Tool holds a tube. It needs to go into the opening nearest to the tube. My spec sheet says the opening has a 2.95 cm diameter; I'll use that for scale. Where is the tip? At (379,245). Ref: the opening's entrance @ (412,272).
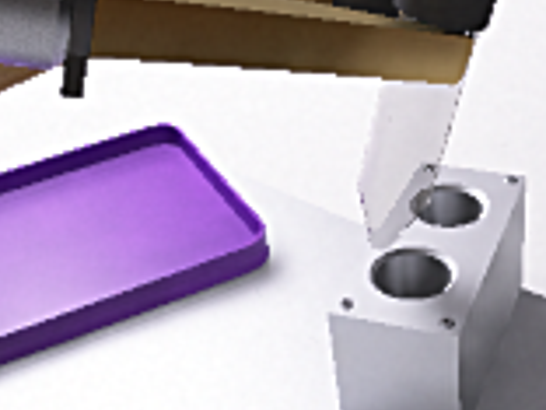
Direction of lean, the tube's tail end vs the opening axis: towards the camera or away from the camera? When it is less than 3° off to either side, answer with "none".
none
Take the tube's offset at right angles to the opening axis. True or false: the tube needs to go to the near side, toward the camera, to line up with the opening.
True
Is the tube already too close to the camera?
No
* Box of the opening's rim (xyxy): [373, 249, 451, 296]
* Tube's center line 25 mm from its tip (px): (394,188)
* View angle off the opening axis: 53°
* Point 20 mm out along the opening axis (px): (410,228)
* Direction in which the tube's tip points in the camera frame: [-0.27, 0.88, 0.39]
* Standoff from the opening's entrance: 9.9 mm
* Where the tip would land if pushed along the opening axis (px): (381,266)
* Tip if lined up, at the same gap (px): (411,250)
